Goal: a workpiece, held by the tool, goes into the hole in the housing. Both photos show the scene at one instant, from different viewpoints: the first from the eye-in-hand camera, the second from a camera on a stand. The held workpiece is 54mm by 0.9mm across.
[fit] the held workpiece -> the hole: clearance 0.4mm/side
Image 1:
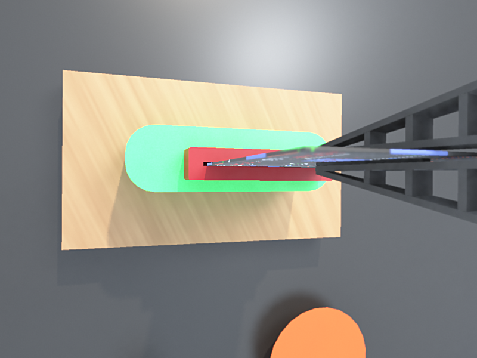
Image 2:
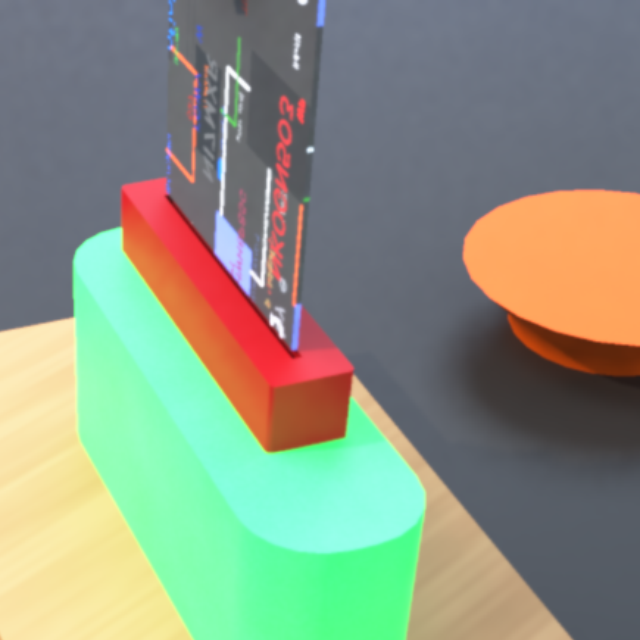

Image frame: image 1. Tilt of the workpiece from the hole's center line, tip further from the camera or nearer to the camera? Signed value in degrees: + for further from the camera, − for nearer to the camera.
0.0
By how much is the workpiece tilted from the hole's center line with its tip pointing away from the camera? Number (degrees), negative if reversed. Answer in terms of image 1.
0.0
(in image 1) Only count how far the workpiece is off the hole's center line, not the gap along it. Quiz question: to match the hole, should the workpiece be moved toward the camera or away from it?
Toward it
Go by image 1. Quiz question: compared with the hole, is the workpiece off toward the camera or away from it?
Away from it
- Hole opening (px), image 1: (265, 164)
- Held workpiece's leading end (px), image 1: (268, 165)
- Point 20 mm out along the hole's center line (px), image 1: (284, 163)
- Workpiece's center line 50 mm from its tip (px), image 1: (329, 160)
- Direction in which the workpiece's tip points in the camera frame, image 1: [-0.29, 0.00, 0.96]
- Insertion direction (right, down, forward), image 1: [-0.29, 0.00, 0.96]
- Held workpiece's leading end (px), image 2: (226, 265)
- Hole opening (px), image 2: (228, 270)
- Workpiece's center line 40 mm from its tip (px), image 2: (237, 30)
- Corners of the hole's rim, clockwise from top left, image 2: (165, 197), (174, 195), (300, 354), (290, 356)
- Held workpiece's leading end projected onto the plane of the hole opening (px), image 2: (226, 266)
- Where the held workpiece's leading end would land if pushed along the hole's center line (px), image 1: (268, 165)
